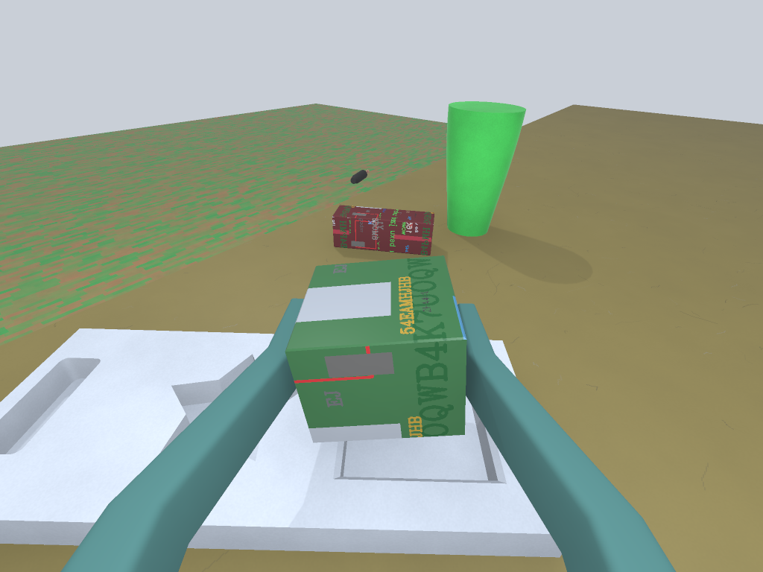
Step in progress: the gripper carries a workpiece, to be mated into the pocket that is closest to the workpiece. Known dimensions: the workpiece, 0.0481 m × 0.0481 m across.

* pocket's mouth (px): [415, 410]
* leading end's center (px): [388, 383]
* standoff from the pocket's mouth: 13 mm
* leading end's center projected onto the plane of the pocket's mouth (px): [387, 406]

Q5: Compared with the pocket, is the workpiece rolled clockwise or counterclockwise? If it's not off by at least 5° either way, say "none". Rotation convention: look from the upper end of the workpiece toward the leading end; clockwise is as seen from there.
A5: none

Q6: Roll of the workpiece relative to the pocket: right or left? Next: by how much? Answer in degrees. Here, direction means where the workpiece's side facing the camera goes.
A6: 0.0°

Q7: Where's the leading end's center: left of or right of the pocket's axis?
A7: left

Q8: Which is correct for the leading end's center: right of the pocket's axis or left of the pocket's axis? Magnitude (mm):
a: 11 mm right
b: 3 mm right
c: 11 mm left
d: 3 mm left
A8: c

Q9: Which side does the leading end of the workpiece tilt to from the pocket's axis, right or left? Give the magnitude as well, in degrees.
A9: right, 7.3°

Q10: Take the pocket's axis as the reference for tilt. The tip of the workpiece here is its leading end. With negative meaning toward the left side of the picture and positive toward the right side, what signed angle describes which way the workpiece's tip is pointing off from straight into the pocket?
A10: +7.3°

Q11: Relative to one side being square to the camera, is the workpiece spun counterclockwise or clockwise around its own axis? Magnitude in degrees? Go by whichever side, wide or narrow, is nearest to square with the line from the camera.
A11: clockwise, 5.8°

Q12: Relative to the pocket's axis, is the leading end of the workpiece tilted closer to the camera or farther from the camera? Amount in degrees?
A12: closer, 1.3°
